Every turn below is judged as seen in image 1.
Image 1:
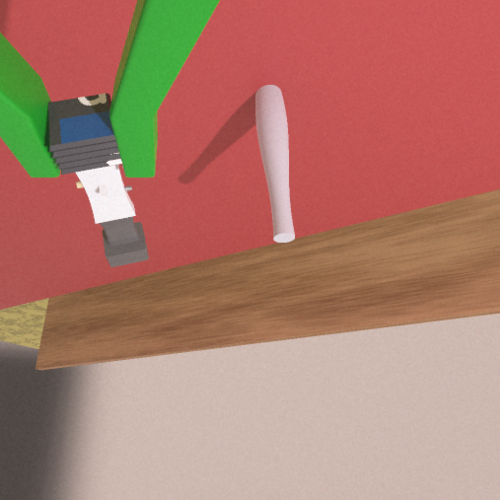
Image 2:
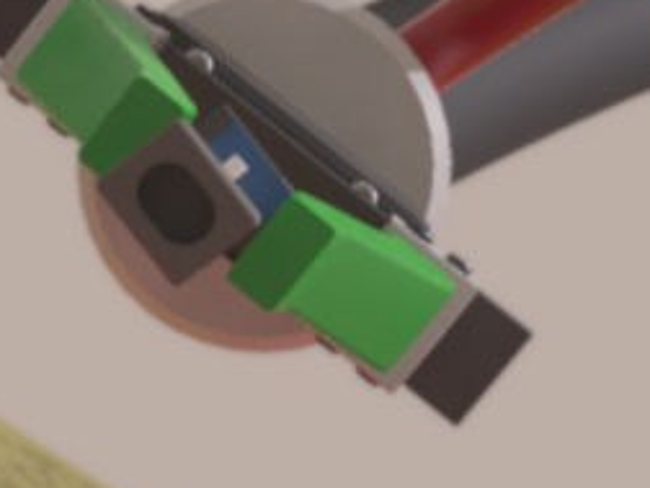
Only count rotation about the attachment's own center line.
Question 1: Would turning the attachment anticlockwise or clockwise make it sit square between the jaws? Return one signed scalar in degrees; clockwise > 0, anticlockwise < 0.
+13
